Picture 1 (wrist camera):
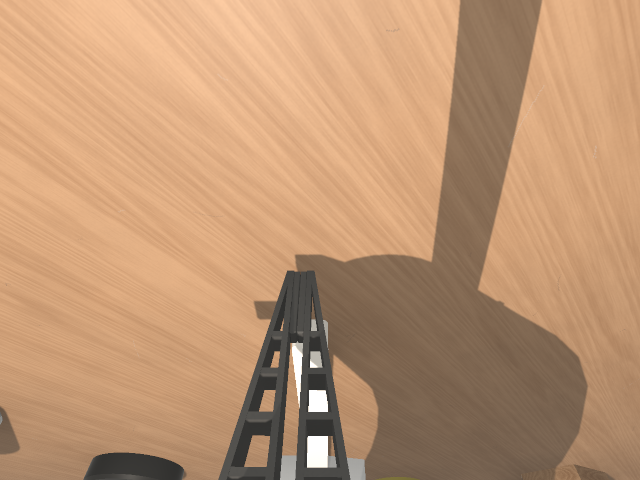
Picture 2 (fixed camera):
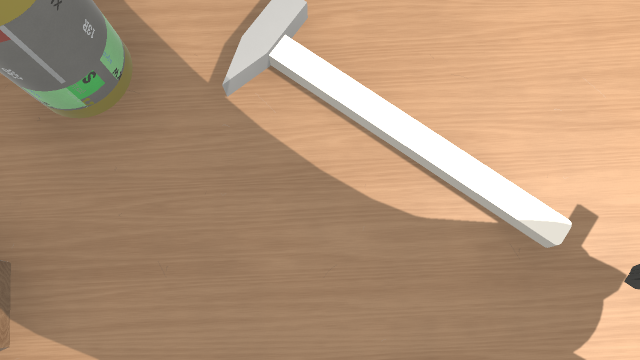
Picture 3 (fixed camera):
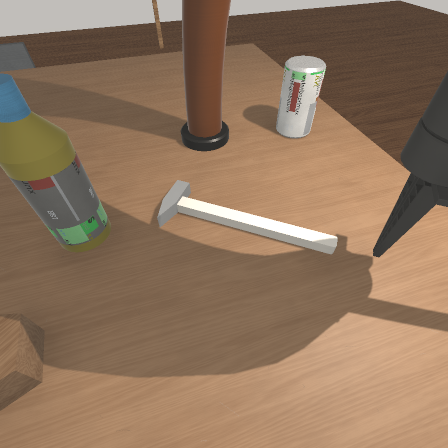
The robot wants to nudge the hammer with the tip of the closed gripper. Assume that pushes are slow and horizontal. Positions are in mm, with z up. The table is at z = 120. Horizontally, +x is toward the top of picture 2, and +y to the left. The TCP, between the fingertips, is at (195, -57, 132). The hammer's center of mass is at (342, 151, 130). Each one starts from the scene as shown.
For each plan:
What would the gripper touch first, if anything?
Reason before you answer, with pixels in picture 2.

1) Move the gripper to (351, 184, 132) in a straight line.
Path of the gripper's tip: (633, 277) to (240, 38)
Height above the table: 12 mm to 12 mm
After 43 mm, a finger hits the hammer at (562, 240).
Answer: The hammer

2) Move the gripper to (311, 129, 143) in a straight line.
Path of the gripper's tip: (633, 277) to (322, 88)
Height above the table: 12 mm to 23 mm
After 43 mm, a finger hits the hammer at (562, 241).
Answer: The hammer

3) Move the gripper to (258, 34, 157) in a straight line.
Path of the gripper's tip: (633, 277) to (487, 164)
Height above the table: 12 mm to 37 mm
Nothing is in the way.
Answer: Nothing

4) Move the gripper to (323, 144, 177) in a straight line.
Path of the gripper's tip: (633, 277) to (296, 46)
Height above the table: 12 mm to 57 mm
Nothing is in the way.
Answer: Nothing
